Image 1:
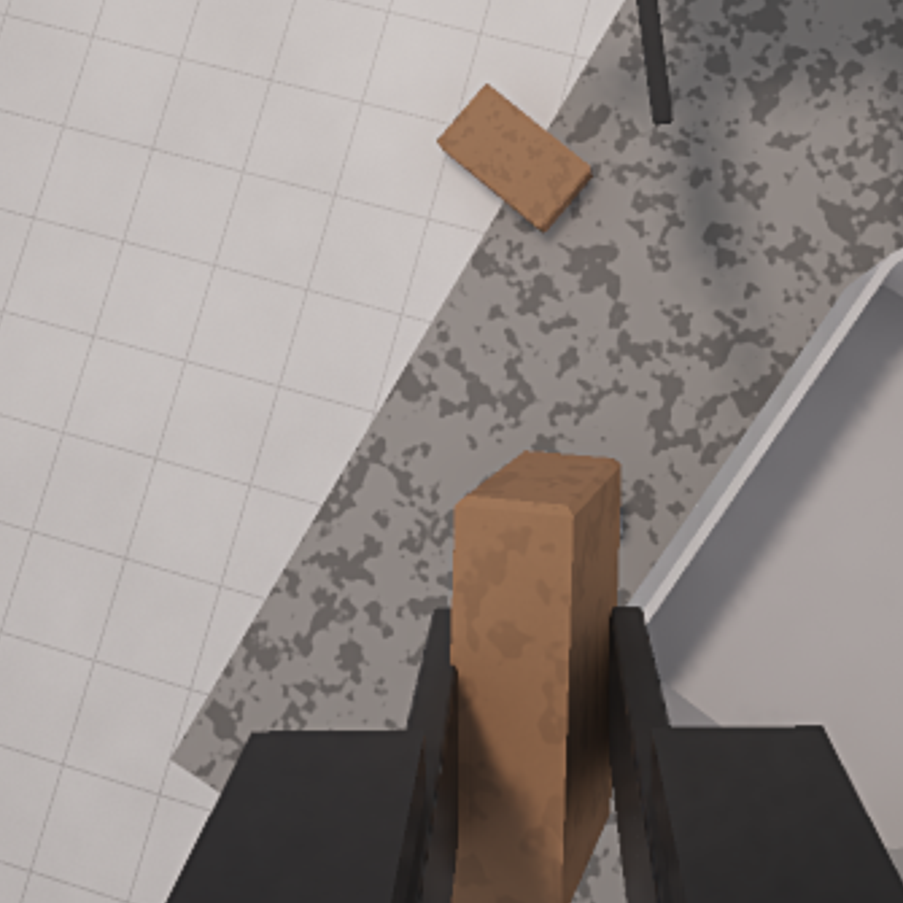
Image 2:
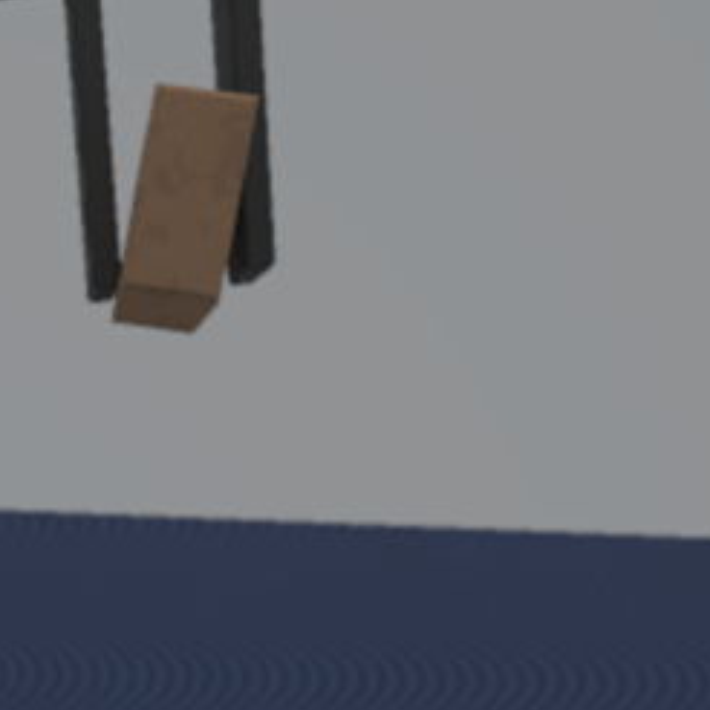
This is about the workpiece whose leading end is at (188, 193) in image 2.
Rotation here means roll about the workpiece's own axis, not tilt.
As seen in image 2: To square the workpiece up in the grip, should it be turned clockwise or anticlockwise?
Anticlockwise
